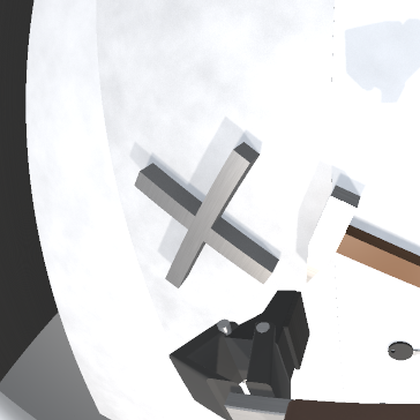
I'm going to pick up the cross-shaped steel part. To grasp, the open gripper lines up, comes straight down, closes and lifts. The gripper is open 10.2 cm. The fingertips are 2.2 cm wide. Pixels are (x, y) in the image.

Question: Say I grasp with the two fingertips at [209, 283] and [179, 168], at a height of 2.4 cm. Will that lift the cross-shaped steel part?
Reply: No.
